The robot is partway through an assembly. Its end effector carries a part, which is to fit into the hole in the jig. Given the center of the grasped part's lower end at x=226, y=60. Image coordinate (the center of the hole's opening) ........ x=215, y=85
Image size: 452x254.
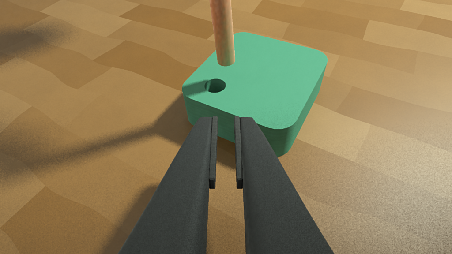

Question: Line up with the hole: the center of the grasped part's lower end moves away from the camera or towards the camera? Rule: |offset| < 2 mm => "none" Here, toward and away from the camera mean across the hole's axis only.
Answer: Towards

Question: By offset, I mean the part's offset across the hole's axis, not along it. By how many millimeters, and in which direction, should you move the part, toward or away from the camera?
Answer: 3.5 mm toward the camera

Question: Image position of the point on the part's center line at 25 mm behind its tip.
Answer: x=220, y=8

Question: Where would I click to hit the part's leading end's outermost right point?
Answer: x=235, y=59

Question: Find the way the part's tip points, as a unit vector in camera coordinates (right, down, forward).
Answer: [0.08, 0.62, 0.78]

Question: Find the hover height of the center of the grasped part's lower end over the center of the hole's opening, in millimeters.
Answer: 11.3 mm

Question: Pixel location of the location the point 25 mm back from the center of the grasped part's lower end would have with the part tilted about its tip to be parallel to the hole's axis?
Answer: x=223, y=6

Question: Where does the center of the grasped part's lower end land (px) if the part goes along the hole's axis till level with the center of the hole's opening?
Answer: x=227, y=80

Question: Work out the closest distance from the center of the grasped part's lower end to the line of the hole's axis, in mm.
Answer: 7.0 mm
